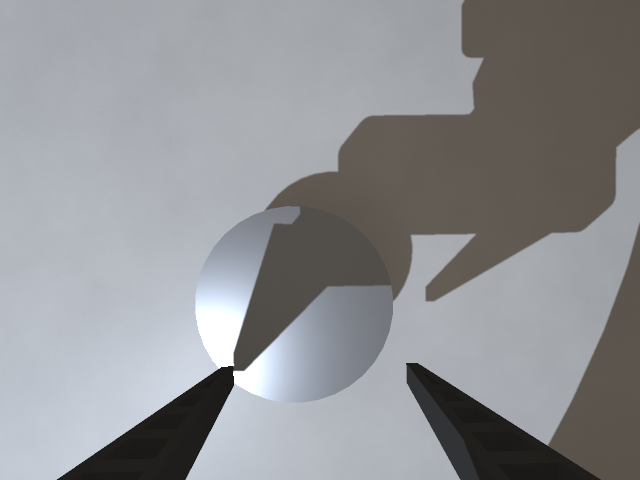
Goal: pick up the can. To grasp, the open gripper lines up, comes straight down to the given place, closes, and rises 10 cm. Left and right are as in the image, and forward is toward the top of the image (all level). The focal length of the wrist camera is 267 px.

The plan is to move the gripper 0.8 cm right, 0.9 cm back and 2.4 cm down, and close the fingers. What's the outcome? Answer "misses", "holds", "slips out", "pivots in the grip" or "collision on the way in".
collision on the way in
